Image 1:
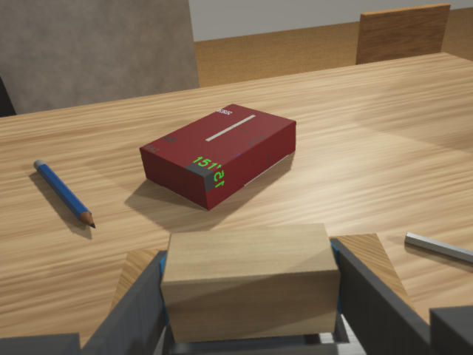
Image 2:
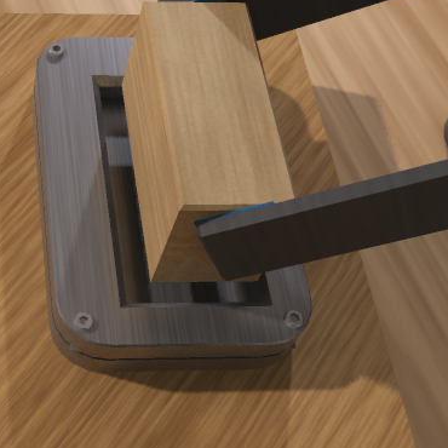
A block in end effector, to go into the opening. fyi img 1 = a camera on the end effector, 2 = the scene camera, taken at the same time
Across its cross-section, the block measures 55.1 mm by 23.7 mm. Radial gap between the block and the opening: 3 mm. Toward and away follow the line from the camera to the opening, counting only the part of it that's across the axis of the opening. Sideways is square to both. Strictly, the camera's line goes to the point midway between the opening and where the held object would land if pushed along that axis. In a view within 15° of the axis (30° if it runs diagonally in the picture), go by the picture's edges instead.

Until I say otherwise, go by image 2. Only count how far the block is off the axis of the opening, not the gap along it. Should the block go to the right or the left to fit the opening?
It should go to the left.
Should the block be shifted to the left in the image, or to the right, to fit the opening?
It should be shifted to the left.
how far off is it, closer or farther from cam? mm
farther, 1 mm
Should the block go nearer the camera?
Yes
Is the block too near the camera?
No
